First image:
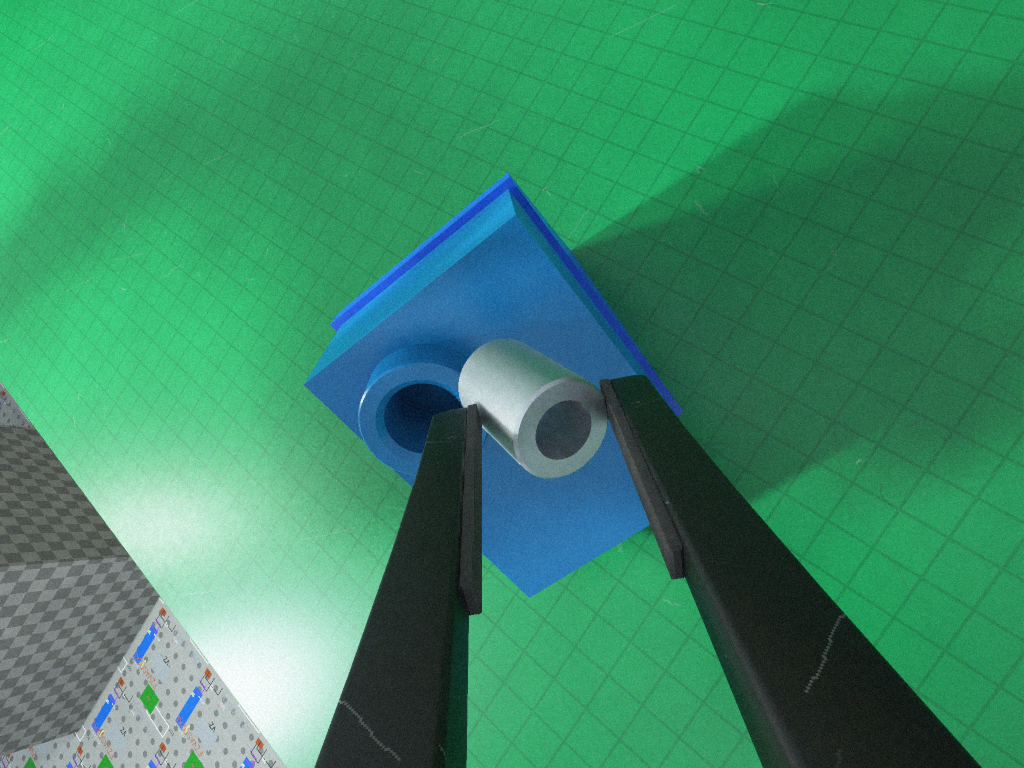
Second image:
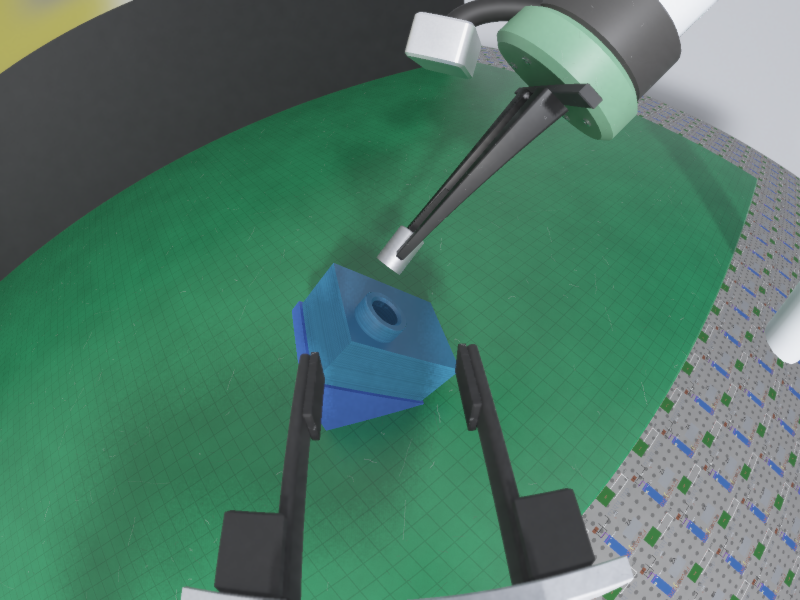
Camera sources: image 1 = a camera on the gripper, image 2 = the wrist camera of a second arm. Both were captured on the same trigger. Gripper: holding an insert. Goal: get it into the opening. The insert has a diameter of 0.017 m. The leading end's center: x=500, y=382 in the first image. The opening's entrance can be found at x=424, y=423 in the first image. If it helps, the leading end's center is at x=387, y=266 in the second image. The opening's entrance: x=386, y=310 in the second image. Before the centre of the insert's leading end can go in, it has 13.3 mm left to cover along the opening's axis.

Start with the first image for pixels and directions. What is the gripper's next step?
Swing the insert's rear end 22° to the left and 7° further from the camera, pivoting on its leading end. Shift the insert 14.8 mm to the left and 17.7 mm further from the camera. Then guide it straight in.
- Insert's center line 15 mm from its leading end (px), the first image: x=537, y=410
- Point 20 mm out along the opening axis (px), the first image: x=414, y=475
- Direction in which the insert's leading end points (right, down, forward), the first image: [-0.43, -0.32, 0.85]
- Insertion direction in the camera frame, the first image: [-0.04, -0.43, 0.90]
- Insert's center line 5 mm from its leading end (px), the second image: x=393, y=259
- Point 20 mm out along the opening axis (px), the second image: x=409, y=287
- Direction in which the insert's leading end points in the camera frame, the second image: [-0.61, 0.79, 0.07]
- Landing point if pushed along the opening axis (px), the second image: x=374, y=281
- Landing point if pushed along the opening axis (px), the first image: x=499, y=354
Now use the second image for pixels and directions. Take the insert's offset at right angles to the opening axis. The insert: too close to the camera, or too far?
Too far
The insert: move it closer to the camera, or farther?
Closer
